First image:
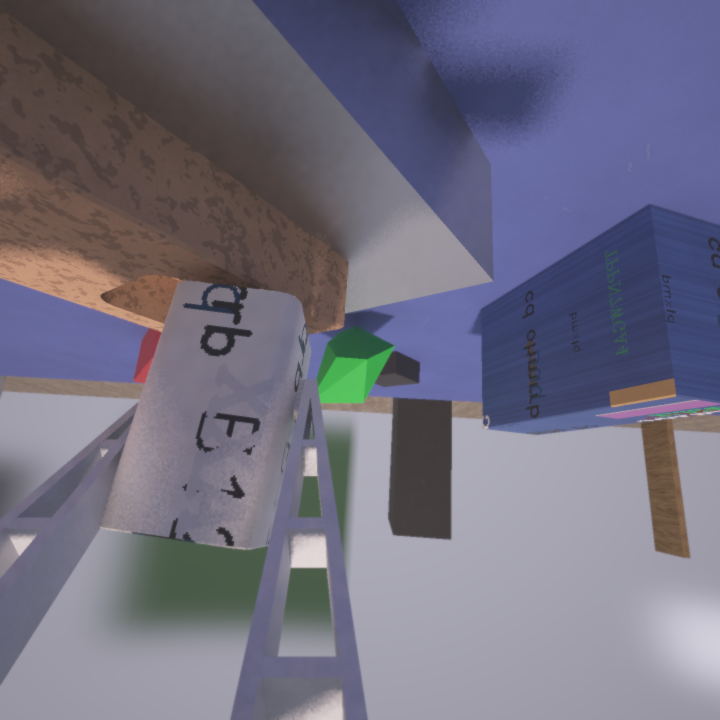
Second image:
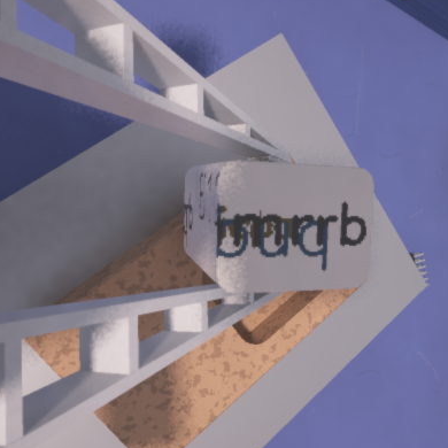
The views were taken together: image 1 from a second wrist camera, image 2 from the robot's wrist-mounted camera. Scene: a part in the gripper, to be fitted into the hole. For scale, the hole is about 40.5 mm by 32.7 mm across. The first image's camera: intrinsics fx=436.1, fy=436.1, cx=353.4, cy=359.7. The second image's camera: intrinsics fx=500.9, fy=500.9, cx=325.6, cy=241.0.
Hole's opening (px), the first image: (193, 313)
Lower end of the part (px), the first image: (252, 322)
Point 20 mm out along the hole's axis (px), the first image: (181, 383)
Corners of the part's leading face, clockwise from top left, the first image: (171, 277), (299, 293), (312, 356), (217, 343)
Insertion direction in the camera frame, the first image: [0.07, -0.96, 0.27]
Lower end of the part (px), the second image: (243, 213)
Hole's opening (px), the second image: (272, 275)
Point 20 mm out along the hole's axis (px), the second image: (298, 282)
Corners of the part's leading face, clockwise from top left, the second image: (184, 165), (299, 171), (296, 257), (183, 259)
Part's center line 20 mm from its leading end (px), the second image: (261, 218)
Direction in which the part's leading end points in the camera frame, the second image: [-0.39, -0.11, 0.91]
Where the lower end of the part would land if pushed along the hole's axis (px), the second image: (237, 213)
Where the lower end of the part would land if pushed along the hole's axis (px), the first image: (255, 300)

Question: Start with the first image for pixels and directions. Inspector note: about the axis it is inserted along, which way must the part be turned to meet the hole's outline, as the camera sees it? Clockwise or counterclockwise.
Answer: counterclockwise

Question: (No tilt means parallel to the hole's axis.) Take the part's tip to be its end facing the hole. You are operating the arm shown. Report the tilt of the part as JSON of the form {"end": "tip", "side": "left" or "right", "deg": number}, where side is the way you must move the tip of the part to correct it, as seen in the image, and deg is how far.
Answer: {"end": "tip", "side": "left", "deg": 6}

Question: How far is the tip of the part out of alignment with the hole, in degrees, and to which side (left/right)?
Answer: 6 degrees, right

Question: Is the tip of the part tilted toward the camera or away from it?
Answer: away

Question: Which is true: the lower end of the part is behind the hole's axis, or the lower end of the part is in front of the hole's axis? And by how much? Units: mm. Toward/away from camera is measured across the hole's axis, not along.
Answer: 17.9 mm in front

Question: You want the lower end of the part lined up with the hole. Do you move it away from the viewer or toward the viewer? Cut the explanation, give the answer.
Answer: Away

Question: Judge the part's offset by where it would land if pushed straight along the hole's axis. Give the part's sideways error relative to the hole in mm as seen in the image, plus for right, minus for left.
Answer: +14.9 mm

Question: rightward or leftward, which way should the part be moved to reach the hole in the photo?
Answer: leftward

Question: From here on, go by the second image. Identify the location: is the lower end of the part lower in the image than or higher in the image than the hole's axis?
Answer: Higher

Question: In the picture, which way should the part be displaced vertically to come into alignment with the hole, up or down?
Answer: Down
